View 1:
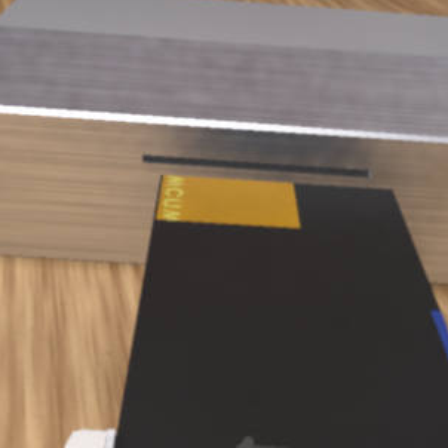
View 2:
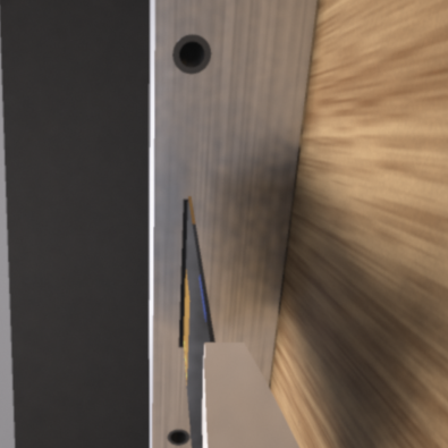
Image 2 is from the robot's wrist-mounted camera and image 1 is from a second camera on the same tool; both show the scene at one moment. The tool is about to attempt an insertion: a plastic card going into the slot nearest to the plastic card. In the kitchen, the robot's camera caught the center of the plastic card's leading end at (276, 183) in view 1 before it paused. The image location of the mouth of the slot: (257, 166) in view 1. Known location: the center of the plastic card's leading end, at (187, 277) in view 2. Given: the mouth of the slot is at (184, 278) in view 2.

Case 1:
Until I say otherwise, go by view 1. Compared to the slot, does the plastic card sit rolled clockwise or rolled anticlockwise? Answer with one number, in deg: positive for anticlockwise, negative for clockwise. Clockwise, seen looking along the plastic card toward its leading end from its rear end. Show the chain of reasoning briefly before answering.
Across its leading end, its midline runs from (166, 176) to (386, 190)
Matched to the slot, that would run from (166, 175) to (385, 190)
So it's rolled about 0°
=> 0

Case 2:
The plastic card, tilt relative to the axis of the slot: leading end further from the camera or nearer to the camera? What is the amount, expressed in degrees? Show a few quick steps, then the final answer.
If it were straight, the plastic card would be seen about 32° from end-on
It's seen about 32° from end-on
Its rear end leans 32 - 32 = 0°
=> 0 degrees

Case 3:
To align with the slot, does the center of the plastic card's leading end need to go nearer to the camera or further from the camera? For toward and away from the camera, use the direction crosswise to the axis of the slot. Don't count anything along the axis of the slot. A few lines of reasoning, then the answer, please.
View 1: leading end at (276, 183), slot at (257, 166)
View 2: leading end at (187, 277), slot at (184, 278)
Let g be the gap along the axis, d the offset away from view 1's camera, and s the offset to the right in view 1
s ≈ 4.2 mm
In view 1 it looks 4.2 mm out along the axis: 0.51 g + 0.86 d - 0.02 s = 4.2
In view 2 it looks 1.0 mm across the axis (right is positive): 1.0 d - 0.07 s = 1.0
Solving: g = 6.2 mm, d = 1.3 mm
=> Nearer
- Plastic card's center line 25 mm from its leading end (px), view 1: (284, 250)
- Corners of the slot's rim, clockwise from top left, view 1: (143, 154), (370, 170), (369, 177), (143, 162)
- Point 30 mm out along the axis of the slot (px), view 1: (262, 242)
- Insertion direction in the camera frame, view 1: [0.01, -0.41, 0.91]
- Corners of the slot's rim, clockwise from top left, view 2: (183, 200), (190, 200), (184, 347), (178, 346)
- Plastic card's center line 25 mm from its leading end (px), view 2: (192, 328)
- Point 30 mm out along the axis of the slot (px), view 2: (190, 338)
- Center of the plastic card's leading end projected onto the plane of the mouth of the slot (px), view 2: (186, 266)
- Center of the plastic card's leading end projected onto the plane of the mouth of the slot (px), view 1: (275, 169)

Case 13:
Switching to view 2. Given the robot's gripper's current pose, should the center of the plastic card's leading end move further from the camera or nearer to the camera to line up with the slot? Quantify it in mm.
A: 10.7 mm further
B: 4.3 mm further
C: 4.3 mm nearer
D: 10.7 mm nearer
B
